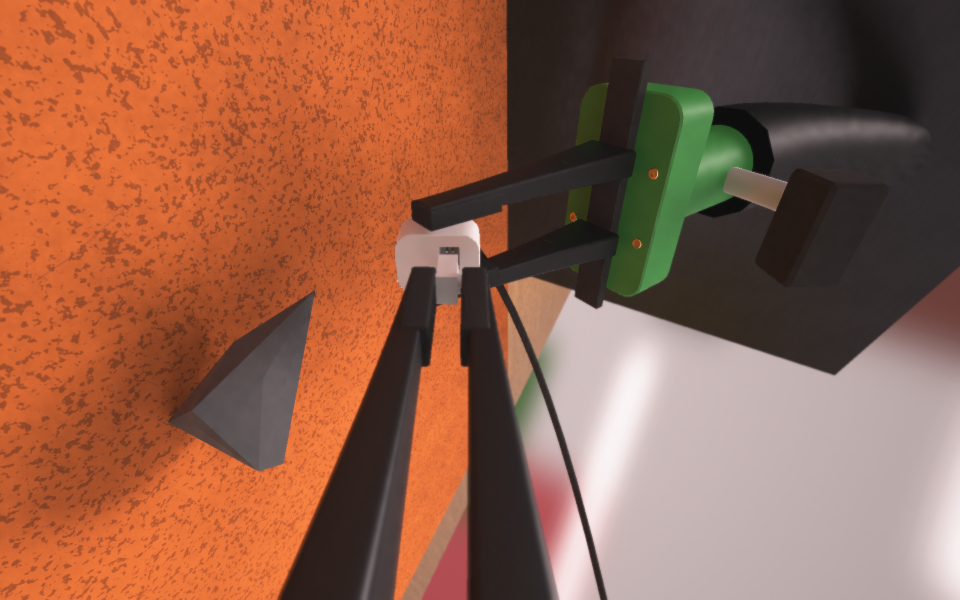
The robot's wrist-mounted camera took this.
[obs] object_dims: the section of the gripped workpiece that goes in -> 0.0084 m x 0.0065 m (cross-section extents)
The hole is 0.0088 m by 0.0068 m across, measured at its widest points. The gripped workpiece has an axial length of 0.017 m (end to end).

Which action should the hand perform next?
It's lined up and straight, so guide it straight in.
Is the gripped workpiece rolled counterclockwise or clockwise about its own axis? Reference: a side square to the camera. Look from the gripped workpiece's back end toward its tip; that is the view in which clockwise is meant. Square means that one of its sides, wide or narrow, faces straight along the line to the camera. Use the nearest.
counterclockwise
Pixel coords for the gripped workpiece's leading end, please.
[448, 265]
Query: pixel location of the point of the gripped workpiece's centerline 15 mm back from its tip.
[446, 288]
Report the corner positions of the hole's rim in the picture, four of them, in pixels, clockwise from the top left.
[439, 246], [459, 247], [459, 269], [440, 269]
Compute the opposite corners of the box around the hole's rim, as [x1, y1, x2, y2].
[439, 246, 459, 269]
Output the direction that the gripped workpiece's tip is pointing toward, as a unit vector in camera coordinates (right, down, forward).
[-0.02, -0.54, 0.84]
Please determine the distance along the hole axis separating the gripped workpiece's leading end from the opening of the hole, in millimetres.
5 mm
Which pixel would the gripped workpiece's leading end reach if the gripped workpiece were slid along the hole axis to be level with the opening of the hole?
[449, 258]
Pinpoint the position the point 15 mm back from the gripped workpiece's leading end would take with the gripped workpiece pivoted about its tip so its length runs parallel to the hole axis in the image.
[446, 288]
